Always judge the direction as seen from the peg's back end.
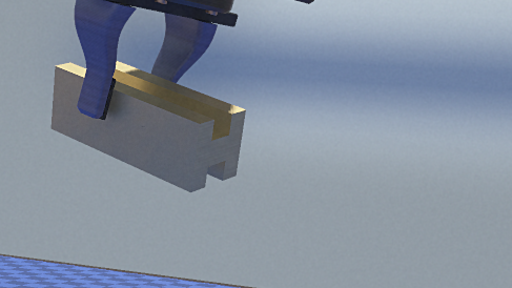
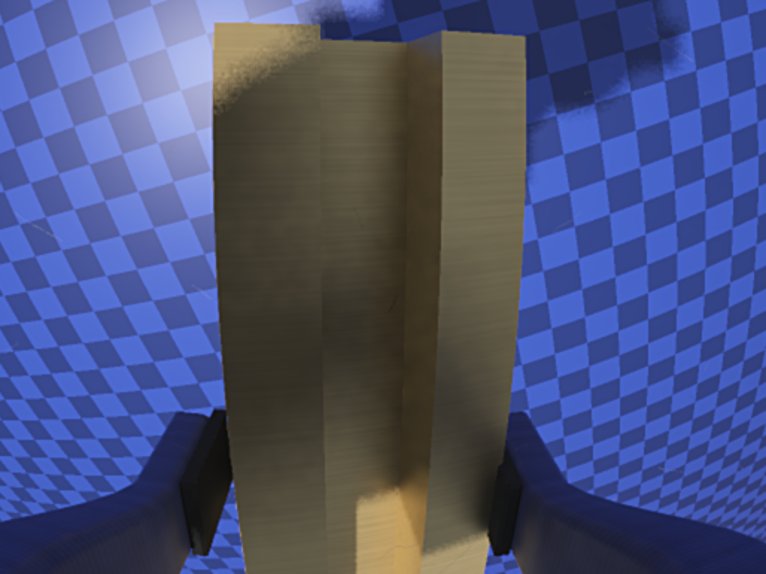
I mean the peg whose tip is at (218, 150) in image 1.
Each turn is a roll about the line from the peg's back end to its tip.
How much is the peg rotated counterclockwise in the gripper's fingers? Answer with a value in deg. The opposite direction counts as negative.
-15
